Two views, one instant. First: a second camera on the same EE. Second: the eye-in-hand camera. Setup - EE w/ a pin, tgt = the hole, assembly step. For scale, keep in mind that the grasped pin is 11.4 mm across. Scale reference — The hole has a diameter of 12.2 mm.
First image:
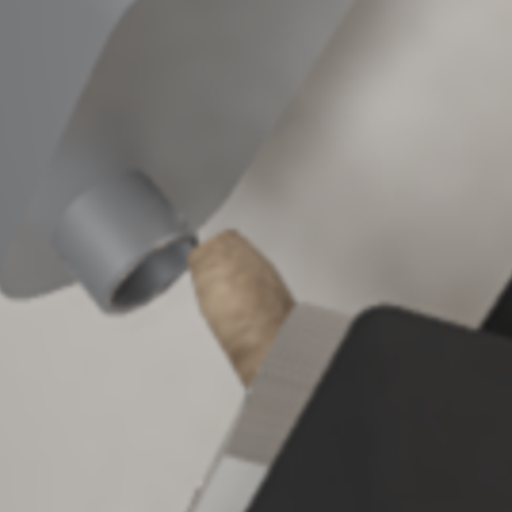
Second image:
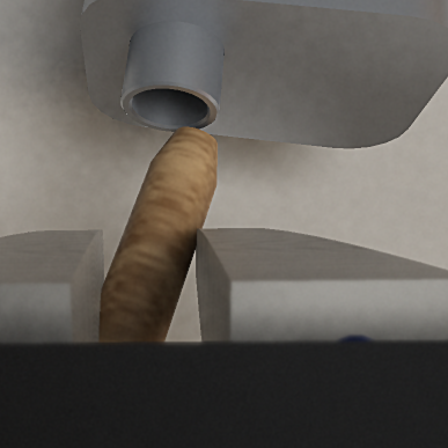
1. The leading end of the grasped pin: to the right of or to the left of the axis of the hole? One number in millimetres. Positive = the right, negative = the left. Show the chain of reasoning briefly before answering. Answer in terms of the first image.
Tip at [211, 243], hole at [152, 276]
Gap along the axis ≈ 1.0 mm
Pushed straight in, it lands at [206, 238]
Its miss has a component of 66.6 px to the right
Scale that way ≈ 7.7 px/mm
Offset = 66.6 / 7.7 = 8.6 mm
=> 8.6
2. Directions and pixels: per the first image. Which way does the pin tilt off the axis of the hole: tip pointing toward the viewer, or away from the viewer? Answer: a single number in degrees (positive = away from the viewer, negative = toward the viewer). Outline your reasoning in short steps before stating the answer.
Tip at [211, 243]
10 mm back along its center line: [249, 309]
If it were straight, that would be at [258, 300]
The difference has a component of 3.2 px away from the viewer
At about 2.19 px/mm, that's 3.2 / 2.19 = 1.5 mm
Its rear end leans asin(1.5 / 10) = 9° that way, so its tip points toward the viewer
=> -9
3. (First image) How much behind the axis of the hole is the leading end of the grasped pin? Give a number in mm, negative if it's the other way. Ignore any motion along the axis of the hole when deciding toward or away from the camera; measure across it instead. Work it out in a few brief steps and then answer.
The first image: tip at [211, 243], hole at [152, 276]
The second image: tip at [196, 139], hole at [169, 109]
Let g be the gap along the axis, d the offset away from the first image's camera, and s the offset to the right in the first image
s ≈ 8.6 mm
In the first image it looks 1.5 mm out along the axis: 0.94 g + 0.35 d - 0.01 s = 1.5
In the second image it looks 5.0 mm across the axis (right is positive): -0.68 d + 0.73 s = 5.0
Solving: g = 1.0 mm, d = 1.9 mm
=> 1.9
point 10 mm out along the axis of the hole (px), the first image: [199, 334]
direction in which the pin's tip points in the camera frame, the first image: [-0.51, -0.84, 0.20]
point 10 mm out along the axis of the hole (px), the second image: [162, 166]
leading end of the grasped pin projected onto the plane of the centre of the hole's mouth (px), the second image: [196, 134]
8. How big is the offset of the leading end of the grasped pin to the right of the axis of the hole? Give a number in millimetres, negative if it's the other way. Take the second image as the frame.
4.8
